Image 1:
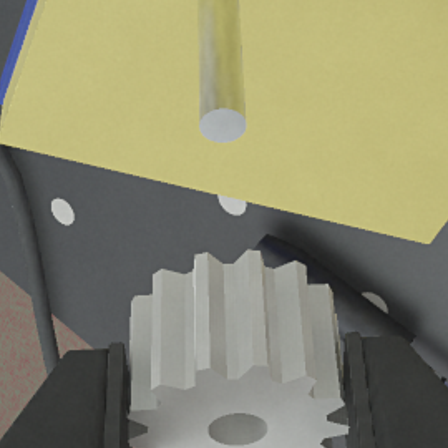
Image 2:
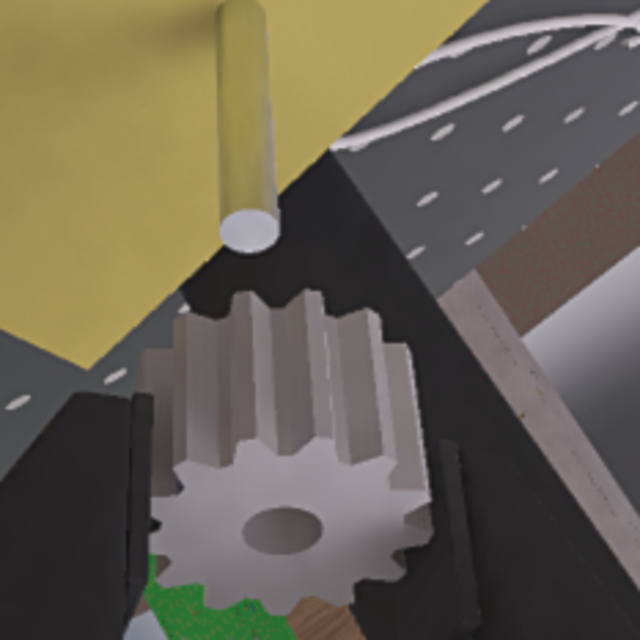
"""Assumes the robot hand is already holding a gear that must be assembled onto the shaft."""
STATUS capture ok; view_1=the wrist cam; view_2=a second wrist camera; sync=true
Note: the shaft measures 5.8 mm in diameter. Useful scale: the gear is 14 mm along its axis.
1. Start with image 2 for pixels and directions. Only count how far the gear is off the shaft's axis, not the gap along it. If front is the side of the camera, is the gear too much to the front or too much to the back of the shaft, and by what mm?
Too much to the front, 6.0 mm.
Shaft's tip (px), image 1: (222, 125)
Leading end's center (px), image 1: (233, 316)
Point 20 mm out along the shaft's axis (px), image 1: (227, 251)
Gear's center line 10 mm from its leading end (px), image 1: (236, 392)
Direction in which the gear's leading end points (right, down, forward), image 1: [-0.04, -0.70, 0.71]
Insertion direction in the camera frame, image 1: [-0.04, -0.70, 0.71]
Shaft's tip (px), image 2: (249, 231)
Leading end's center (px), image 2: (274, 384)
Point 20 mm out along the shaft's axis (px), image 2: (256, 392)
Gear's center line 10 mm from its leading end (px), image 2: (280, 483)
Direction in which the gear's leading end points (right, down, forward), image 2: [-0.05, -0.66, 0.75]
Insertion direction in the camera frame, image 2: [-0.05, -0.66, 0.75]
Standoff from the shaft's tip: 24.2 mm
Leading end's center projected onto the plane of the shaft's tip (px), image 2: (264, 185)
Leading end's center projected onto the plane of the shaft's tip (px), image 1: (226, 160)
